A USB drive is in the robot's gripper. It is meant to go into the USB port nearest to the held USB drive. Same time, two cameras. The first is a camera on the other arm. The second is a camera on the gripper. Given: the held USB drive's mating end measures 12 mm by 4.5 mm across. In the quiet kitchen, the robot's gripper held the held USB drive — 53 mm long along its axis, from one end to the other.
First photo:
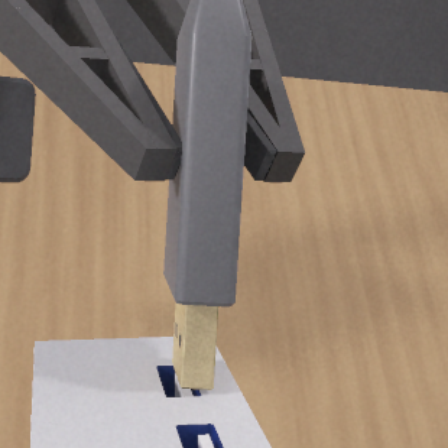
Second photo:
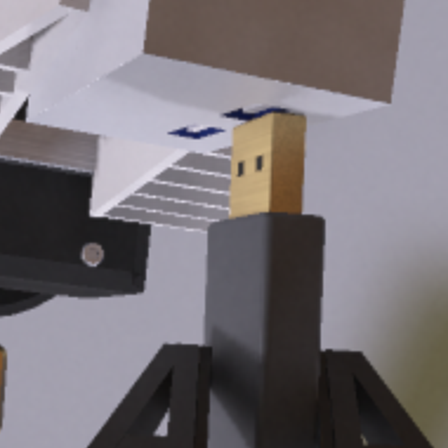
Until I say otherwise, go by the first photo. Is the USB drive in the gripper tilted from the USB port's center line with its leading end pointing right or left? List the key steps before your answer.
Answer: Leading end at (191, 376)
50 mm back along its center line: (213, 18)
If it were straight, that would be at (189, 16)
The difference has a component of 24.8 px right
At about 7.38 px/mm, that's 24.8 / 7.38 = 3.4 mm
Its tail end leans asin(3.4 / 50) = 4° that way, so its leading end points left
So: left
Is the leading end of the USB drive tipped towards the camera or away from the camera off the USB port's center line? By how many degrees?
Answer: 3° towards
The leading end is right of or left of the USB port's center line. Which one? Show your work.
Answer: Leading end at (191, 376), USB port at (177, 380)
Gap along the axis ≈ 0.6 mm
Pushed straight in, it lands at (191, 380)
Its miss has a component of 14.1 px right
Scale that way ≈ 7.17 px/mm
Offset = 14.1 / 7.17 = 2.0 mm
So: right
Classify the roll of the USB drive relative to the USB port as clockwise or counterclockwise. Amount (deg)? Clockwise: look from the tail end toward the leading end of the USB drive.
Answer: 2° clockwise
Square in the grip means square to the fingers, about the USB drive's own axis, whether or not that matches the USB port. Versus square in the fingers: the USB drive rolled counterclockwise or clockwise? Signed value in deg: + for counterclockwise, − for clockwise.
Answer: -23
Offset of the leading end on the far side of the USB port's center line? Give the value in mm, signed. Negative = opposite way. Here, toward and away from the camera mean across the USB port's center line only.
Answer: 0.2
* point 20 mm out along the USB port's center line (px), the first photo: (176, 239)
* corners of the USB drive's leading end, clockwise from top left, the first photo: (171, 362), (202, 364), (213, 390), (180, 389)
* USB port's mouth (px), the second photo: (254, 113)
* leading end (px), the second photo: (268, 120)
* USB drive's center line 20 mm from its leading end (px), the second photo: (261, 284)
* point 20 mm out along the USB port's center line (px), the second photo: (233, 277)
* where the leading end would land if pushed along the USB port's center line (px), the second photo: (269, 116)
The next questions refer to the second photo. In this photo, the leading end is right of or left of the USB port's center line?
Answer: right
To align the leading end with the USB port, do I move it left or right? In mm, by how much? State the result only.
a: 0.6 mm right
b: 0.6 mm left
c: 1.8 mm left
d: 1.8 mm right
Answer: c
